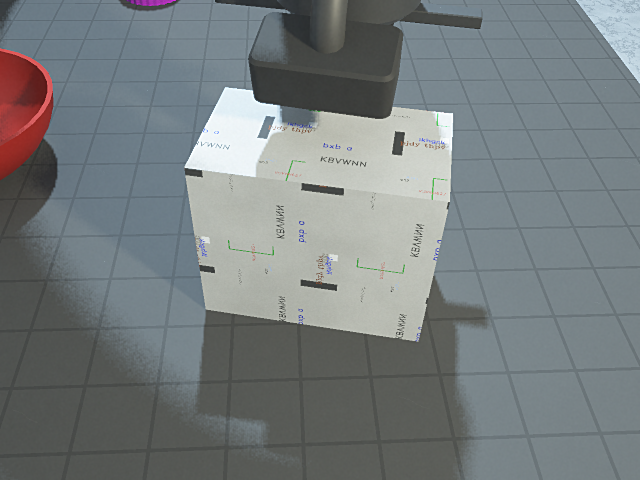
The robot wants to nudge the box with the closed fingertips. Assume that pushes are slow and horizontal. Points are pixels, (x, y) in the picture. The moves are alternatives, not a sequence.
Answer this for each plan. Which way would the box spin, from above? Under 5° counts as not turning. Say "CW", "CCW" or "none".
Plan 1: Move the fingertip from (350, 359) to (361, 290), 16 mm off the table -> CCW
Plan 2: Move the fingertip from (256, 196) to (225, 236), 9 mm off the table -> CCW
